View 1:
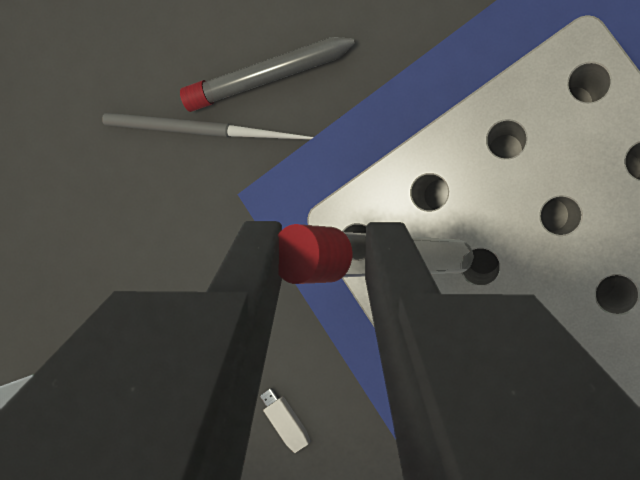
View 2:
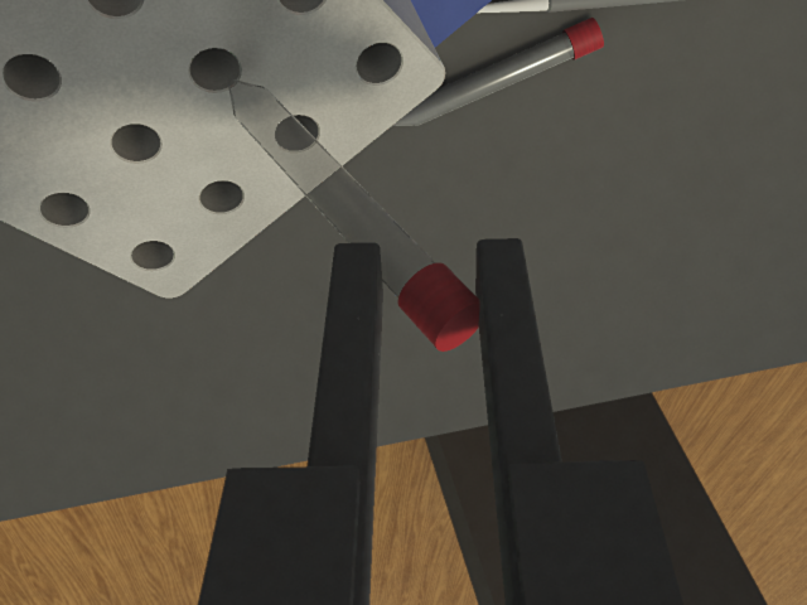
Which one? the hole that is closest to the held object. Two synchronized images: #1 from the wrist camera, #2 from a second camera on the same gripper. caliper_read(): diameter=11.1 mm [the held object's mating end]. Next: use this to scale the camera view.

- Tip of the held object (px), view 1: (469, 256)
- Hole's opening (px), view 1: (480, 266)
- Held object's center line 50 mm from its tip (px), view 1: (396, 255)
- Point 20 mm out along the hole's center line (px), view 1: (478, 272)
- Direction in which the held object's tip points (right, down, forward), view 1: [0.59, 0.03, 0.80]
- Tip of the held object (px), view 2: (233, 84)
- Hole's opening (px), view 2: (215, 70)
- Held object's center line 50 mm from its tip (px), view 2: (339, 197)
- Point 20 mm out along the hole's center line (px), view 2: (225, 118)
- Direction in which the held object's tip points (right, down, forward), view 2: [-0.59, -0.65, 0.47]
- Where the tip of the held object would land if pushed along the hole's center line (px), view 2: (232, 79)
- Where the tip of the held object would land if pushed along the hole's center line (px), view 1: (469, 256)
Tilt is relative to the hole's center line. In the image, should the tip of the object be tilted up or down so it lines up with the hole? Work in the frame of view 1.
up
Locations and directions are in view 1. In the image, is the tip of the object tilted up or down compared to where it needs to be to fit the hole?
down
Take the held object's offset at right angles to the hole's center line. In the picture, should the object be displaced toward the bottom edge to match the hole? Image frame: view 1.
Yes
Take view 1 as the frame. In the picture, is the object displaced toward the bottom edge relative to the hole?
No
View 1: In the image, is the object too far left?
Yes
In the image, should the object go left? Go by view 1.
No
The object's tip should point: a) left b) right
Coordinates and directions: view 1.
a
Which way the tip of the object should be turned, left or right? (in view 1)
It should be turned to the left.
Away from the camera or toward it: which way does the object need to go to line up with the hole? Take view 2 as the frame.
toward
